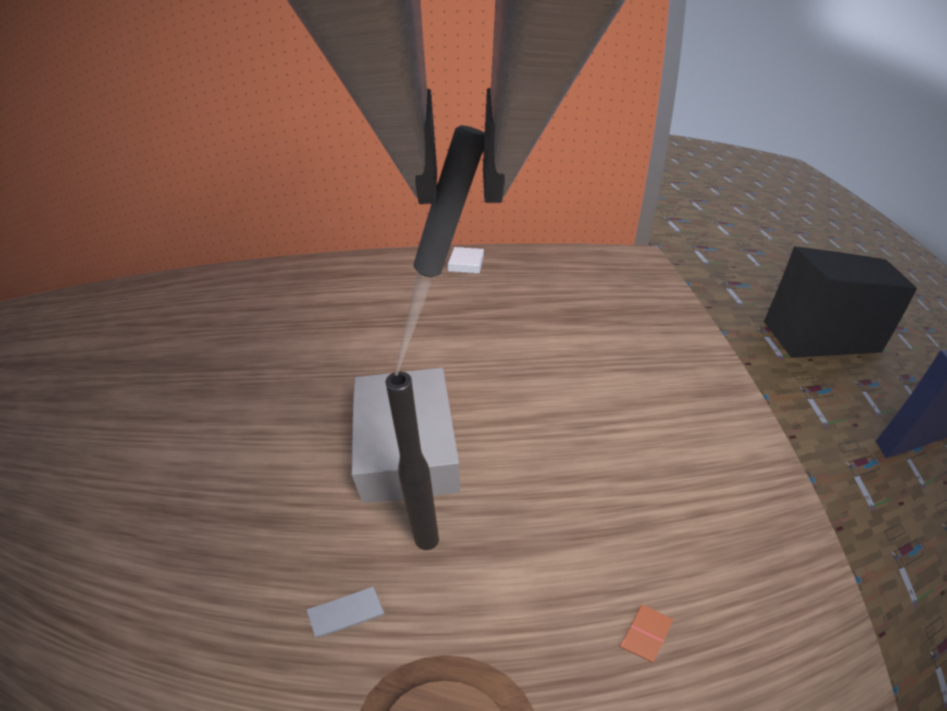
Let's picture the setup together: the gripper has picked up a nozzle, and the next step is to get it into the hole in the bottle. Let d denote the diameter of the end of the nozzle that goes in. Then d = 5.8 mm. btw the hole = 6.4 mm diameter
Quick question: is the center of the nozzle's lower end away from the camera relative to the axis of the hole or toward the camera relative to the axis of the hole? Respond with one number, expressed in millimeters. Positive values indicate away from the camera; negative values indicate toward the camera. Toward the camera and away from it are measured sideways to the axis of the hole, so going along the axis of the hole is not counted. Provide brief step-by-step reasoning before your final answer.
Tip at [396, 374], hole at [398, 379]
Gap along the axis ≈ 8.8 mm
Pushed straight in, it lands at [398, 390]
Its miss has a component of 10.1 px toward the camera
Scale that way ≈ 1.74 px/mm
Offset = 10.1 / 1.74 = 5.8 mm
=> -5.8
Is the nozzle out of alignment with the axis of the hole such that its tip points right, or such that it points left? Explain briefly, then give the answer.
Tip at [396, 374]
50 mm back along its center line: [428, 264]
If it were straight, that would be at [379, 260]
The difference has a component of 47.7 px right
At about 3.14 px/mm, that's 47.7 / 3.14 = 15.2 mm
Its rear end leans asin(15.2 / 50) = 18° that way, so its tip points left
=> Left
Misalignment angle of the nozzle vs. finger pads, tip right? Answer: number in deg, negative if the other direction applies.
-18
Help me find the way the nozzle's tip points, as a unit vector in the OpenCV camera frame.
[-0.31, 0.72, 0.63]
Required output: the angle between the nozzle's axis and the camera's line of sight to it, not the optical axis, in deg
46 degrees
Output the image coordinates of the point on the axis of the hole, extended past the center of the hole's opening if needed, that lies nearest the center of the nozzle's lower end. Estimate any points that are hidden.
[395, 364]
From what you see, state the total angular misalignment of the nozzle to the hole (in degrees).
18 degrees
